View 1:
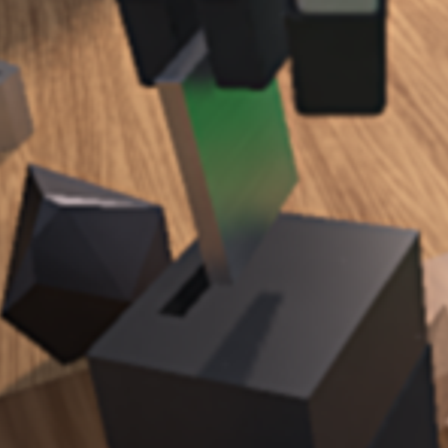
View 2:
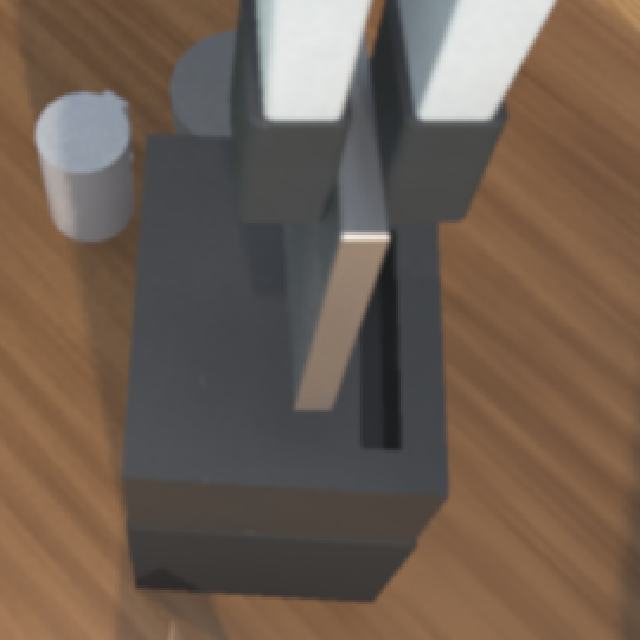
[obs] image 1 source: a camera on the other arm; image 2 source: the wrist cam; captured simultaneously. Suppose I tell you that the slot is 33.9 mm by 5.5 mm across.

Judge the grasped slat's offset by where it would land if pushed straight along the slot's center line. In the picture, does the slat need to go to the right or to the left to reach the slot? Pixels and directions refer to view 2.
It needs to go to the right.
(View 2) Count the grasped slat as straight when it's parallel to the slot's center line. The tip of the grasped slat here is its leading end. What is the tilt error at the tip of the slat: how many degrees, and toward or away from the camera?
6° toward the camera
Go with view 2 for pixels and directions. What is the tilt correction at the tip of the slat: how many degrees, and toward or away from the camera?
6° away from the camera
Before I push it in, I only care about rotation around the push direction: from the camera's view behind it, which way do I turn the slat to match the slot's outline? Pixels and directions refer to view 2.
Clockwise
